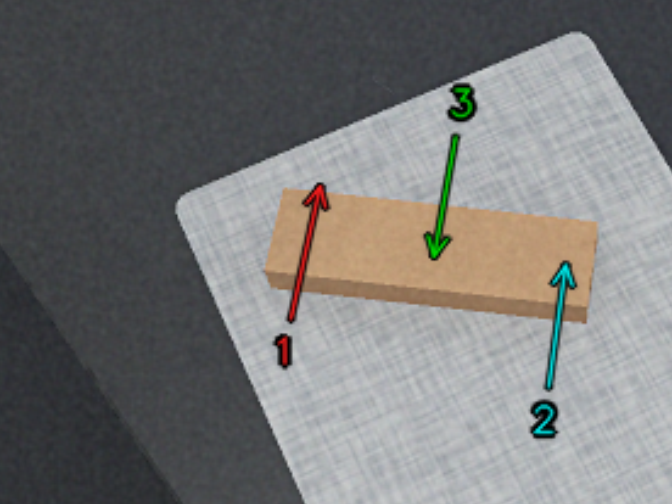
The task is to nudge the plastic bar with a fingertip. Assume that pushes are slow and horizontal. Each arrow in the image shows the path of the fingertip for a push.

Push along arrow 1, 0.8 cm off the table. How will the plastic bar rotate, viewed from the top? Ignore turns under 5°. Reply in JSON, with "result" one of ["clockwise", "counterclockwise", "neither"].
{"result": "clockwise"}
